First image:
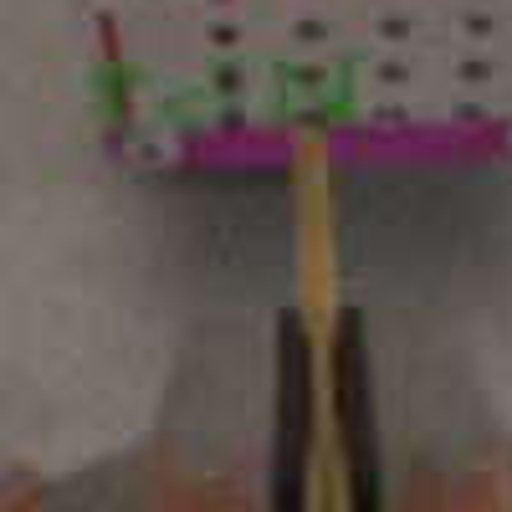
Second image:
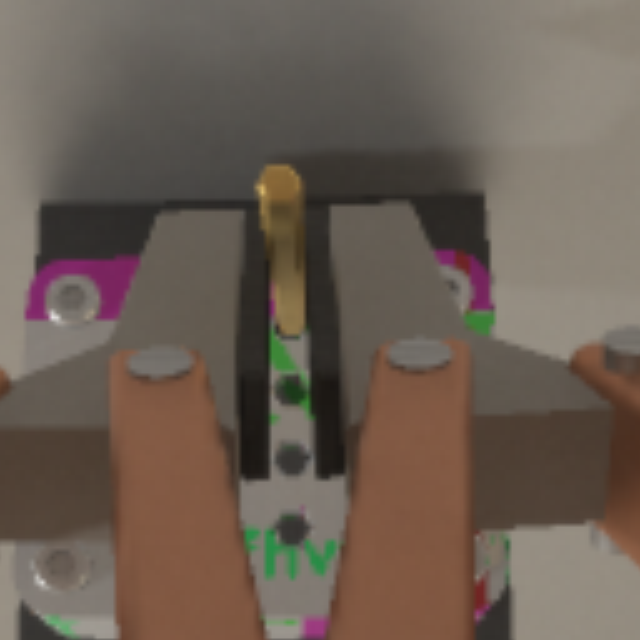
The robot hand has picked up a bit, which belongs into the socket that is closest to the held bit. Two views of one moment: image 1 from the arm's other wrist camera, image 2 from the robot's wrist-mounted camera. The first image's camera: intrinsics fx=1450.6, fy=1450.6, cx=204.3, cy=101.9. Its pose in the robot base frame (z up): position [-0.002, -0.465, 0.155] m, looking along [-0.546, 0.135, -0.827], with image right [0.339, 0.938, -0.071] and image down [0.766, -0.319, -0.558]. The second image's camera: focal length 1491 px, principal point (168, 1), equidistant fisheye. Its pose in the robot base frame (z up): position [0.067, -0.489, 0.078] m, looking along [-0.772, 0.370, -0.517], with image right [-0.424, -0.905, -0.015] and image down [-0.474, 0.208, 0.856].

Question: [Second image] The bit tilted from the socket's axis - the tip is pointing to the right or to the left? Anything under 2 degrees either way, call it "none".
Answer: none
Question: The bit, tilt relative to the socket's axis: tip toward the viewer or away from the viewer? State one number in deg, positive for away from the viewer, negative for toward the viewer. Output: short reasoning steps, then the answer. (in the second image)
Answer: If it were straight, the bit would be seen about 19° from end-on
It's seen about 11° from end-on
Its back end leans 19 - 11 = 8° toward the viewer, so its tip points away from the viewer
So: 8
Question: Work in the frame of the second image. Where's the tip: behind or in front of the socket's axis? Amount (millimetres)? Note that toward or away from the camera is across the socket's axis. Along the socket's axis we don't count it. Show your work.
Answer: The second image: tip at (292, 321), socket at (290, 323)
The first image: tip at (308, 133), socket at (310, 120)
Let g be the gap along the axis, d the offset away from the second image's camera, and s the offset to the right in the second image
s ≈ 0.2 mm
In the second image it looks 0.2 mm out along the axis: 0.32 g + 0.95 d = 0.2
In the first image it looks 1.4 mm out along the axis: 0.84 g + 0.55 d = 1.4
Solving: g = 2.0 mm, d = -0.5 mm
So: in front, 0.5 mm
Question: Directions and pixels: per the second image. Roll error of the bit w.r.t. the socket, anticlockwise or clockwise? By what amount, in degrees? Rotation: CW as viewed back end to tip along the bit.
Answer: Can't tell exactly from this view: probably between 11 degrees clockwise and 31 degrees anticlockwise. I'd look again from closer, or from another side.
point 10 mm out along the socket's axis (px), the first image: (313, 201)
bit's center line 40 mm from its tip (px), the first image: (327, 477)
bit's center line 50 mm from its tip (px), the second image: (281, 203)
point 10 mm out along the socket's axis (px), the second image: (289, 292)
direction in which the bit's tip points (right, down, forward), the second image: [0.10, 0.39, 0.92]
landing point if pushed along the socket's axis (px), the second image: (292, 327)
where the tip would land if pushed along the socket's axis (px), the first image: (307, 118)
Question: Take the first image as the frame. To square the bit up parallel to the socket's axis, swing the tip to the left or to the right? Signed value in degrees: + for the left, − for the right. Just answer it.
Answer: -1
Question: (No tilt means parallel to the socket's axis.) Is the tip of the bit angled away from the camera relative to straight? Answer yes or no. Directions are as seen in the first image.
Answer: yes
